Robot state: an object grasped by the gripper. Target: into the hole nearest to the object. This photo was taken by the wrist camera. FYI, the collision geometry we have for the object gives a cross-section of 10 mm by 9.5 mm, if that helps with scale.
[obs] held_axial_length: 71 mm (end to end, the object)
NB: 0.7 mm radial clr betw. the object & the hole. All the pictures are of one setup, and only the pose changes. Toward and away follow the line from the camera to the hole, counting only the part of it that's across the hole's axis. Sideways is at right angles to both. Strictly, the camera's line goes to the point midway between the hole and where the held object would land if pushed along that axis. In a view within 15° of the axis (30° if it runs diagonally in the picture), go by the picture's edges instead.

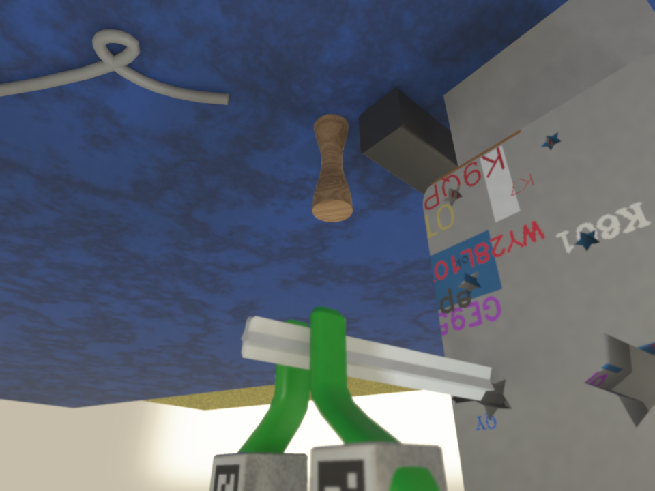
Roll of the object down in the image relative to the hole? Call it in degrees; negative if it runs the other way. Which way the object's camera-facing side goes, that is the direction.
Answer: 0

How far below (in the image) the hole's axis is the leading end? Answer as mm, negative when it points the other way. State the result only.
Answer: -4

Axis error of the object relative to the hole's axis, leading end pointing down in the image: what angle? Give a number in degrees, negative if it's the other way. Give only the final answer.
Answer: 0

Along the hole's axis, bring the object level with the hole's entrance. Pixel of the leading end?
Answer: (486, 382)

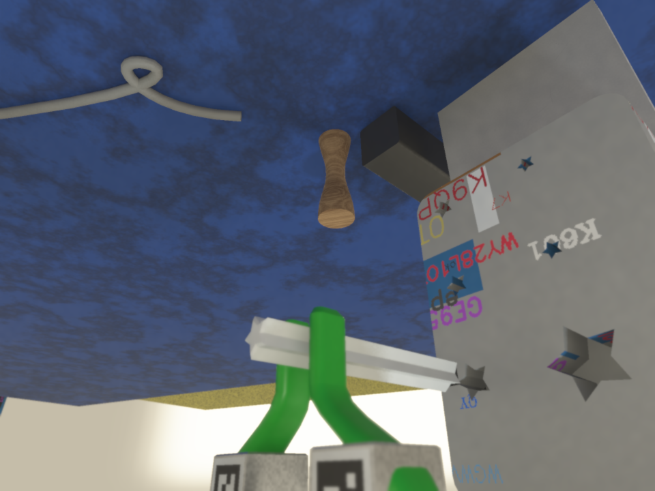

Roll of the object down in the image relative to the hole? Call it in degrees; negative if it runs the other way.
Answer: 0

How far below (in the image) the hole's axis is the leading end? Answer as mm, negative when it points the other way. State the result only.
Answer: 0

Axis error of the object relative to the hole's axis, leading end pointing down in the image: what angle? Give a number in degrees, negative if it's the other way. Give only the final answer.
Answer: 0

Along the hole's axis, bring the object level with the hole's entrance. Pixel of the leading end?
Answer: (473, 380)

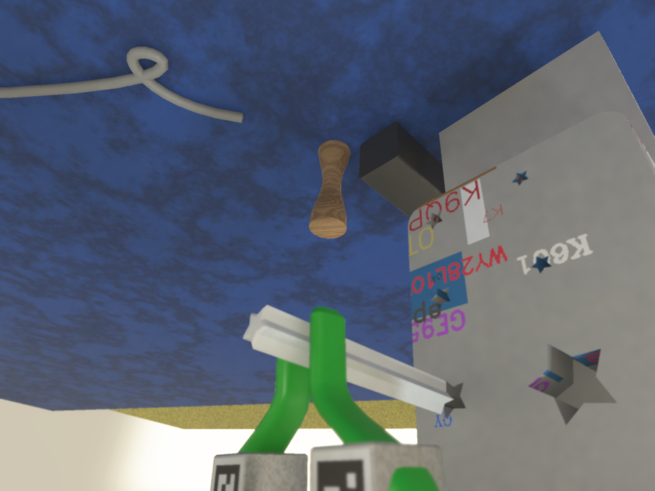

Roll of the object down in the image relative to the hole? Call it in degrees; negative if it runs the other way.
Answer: -21

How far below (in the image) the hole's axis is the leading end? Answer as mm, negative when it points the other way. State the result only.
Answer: +1

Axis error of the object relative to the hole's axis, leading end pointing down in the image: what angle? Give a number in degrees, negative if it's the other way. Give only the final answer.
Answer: +1

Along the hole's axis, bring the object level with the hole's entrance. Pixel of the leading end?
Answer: (445, 399)

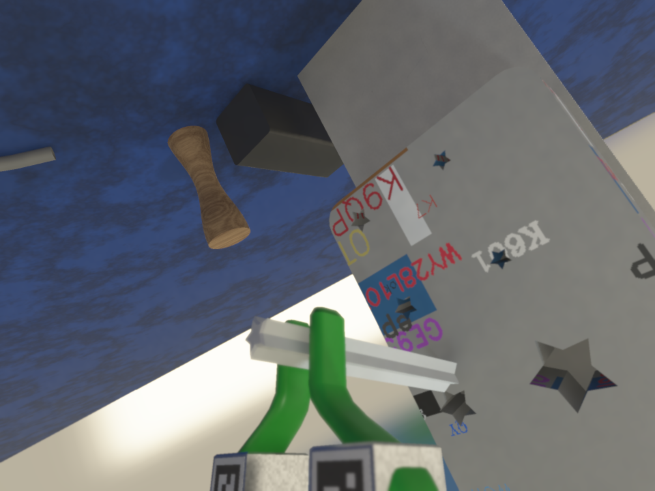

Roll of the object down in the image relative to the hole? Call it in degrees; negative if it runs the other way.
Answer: +9

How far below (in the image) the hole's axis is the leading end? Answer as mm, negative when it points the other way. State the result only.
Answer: -8

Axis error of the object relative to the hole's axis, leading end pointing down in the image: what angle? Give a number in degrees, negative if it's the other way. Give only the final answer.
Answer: +27

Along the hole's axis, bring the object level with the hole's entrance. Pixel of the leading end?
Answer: (450, 373)

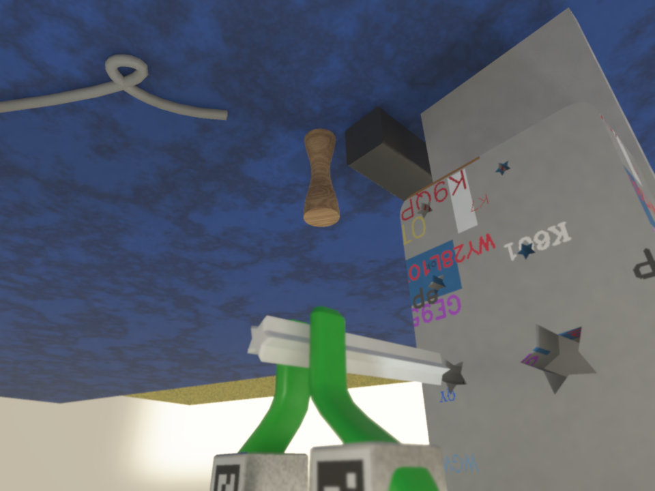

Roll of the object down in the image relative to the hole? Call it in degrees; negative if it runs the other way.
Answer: -26

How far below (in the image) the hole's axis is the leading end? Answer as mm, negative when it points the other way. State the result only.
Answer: -1

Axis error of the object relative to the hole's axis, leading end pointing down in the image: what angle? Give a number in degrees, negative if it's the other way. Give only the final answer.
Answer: -1

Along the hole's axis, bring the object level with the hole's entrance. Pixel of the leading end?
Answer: (460, 373)

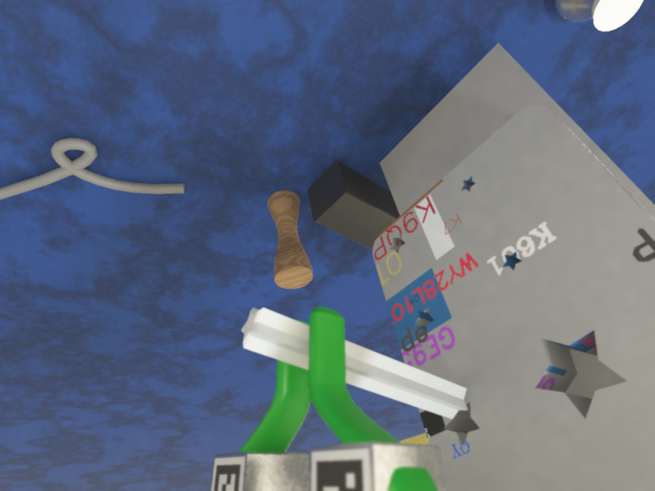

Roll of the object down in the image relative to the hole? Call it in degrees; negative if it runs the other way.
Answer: +14

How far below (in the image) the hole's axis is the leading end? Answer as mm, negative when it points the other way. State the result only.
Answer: -5

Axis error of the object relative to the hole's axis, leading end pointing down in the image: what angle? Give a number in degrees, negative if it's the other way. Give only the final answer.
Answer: +8

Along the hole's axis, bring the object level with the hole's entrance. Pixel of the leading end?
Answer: (458, 401)
